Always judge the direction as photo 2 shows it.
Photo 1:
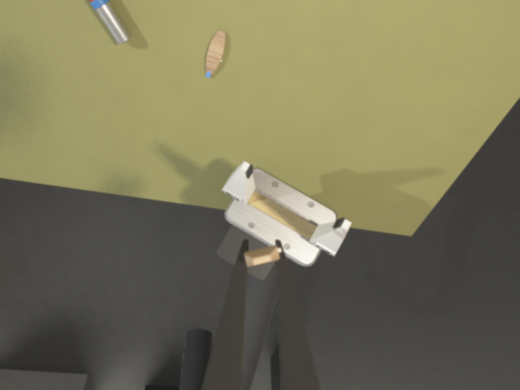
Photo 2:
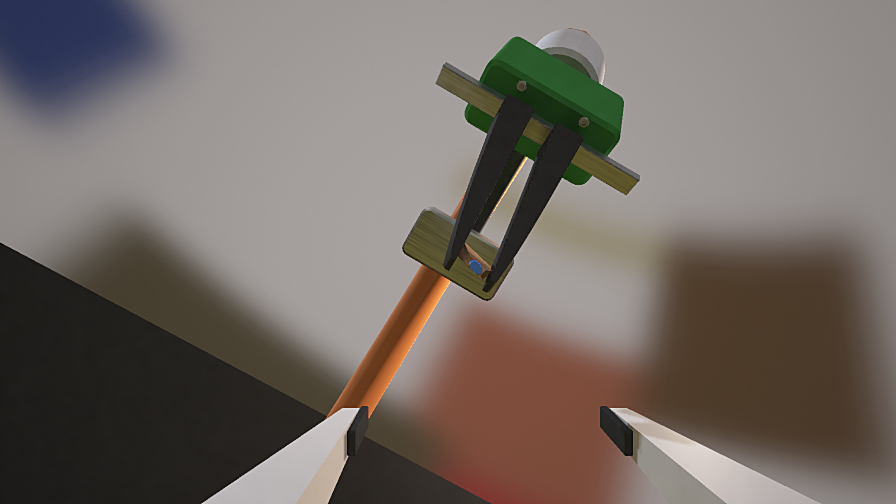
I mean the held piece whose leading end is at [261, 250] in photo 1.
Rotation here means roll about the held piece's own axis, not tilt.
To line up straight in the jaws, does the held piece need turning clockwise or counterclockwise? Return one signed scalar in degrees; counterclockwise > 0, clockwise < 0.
13
